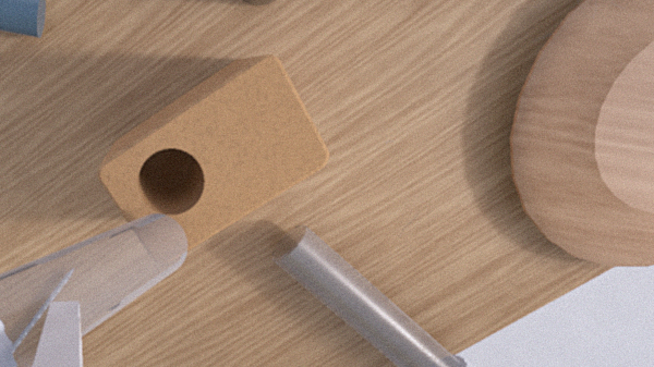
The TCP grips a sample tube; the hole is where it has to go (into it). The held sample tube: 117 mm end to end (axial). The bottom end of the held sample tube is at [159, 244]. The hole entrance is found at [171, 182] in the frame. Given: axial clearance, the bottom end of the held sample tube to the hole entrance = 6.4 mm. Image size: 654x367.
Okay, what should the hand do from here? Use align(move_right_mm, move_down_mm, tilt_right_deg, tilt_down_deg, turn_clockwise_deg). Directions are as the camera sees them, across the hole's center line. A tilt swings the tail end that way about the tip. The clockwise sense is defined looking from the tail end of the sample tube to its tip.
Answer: align(4.0, -19.2, 20, 4, 0)
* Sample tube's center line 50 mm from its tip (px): [91, 281]
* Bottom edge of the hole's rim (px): [170, 215]
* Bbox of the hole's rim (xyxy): [137, 148, 204, 215]
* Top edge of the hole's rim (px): [171, 148]
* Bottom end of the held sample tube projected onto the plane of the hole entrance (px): [159, 239]
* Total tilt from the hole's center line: 21 degrees
